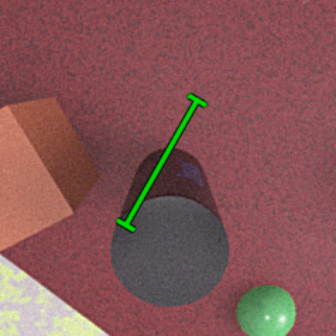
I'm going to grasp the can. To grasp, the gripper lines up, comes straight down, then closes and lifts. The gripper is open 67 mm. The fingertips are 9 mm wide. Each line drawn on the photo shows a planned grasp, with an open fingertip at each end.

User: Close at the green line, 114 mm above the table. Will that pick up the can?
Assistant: No.
